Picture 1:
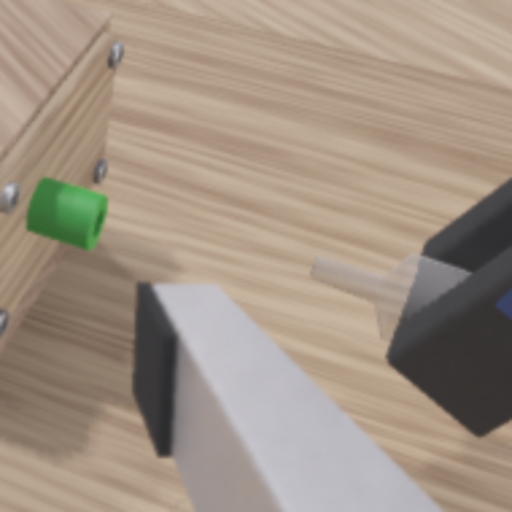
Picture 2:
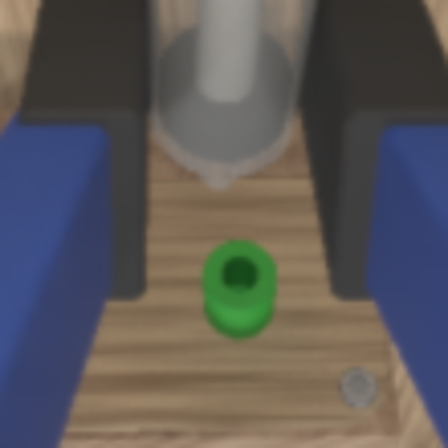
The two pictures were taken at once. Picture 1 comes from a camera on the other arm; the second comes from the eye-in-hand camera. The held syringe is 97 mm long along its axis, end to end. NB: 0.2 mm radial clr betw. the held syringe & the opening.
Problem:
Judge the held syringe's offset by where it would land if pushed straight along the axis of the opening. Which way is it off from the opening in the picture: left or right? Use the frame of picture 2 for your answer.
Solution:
Left

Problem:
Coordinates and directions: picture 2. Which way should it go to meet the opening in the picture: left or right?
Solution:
Right

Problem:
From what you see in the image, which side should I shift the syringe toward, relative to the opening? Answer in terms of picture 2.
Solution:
The right

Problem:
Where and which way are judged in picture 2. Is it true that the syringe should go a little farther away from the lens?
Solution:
Yes

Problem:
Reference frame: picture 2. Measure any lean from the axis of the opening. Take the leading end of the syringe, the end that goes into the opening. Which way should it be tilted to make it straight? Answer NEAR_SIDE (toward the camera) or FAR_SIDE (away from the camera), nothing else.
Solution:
FAR_SIDE

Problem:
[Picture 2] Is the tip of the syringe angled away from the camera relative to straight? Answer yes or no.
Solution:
no

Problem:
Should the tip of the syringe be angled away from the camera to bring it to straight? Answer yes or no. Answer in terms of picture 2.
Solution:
yes

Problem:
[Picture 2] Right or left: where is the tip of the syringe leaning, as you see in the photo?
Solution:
left

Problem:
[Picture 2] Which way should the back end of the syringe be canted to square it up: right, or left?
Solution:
It should be canted left.

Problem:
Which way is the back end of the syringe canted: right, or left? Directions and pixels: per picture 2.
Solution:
It's canted right.
